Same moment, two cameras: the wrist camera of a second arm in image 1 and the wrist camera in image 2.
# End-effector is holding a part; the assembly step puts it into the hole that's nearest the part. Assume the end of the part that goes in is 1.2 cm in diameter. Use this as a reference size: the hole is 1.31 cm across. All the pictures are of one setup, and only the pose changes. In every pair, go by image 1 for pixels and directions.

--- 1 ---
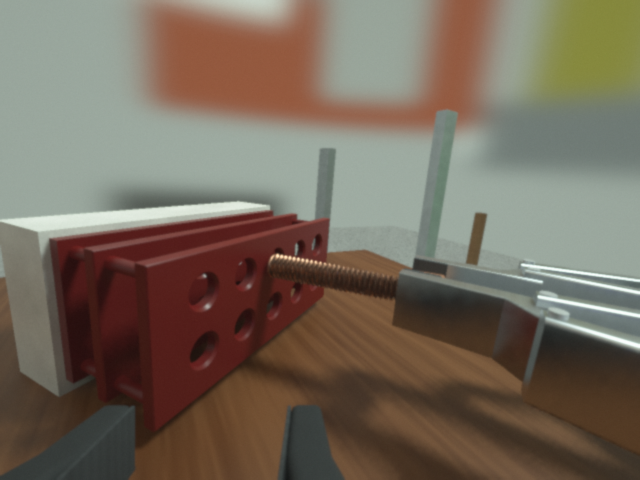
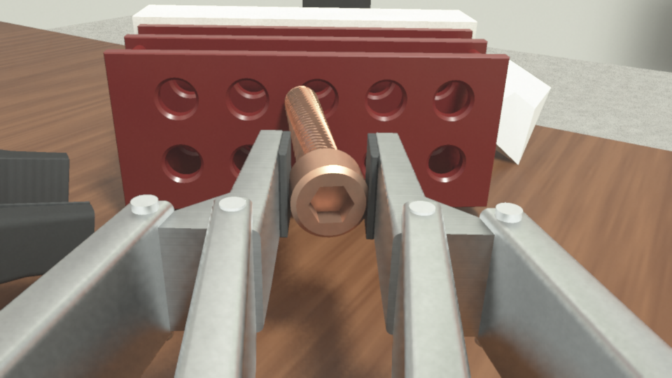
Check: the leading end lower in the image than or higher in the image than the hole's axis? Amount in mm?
2 mm lower

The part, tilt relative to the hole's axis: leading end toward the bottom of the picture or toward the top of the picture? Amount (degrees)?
2° down

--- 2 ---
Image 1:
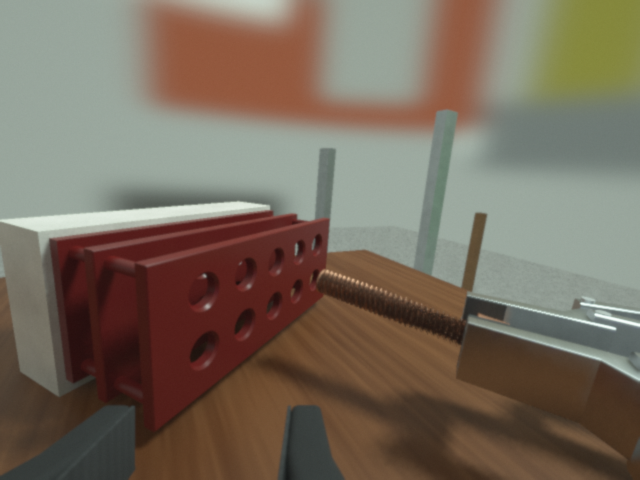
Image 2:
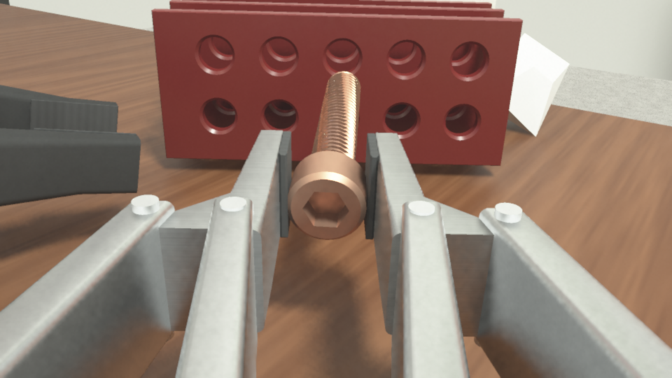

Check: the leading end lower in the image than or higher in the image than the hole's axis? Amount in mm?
4 mm lower

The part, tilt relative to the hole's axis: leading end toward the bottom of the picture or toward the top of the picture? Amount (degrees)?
7° up
